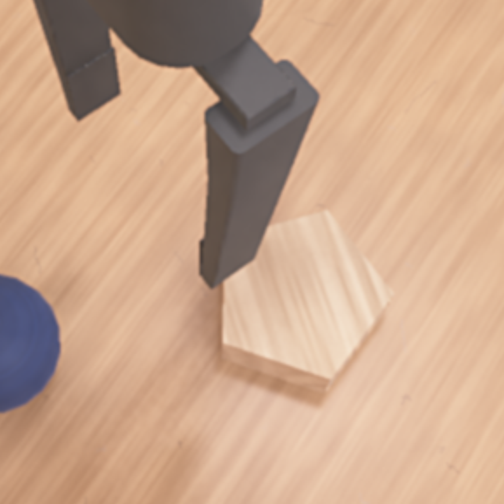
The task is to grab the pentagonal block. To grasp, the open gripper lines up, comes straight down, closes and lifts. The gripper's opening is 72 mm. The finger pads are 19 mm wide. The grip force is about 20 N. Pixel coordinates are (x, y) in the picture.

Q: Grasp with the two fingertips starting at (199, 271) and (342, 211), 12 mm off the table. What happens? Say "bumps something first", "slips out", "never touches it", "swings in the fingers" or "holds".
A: holds
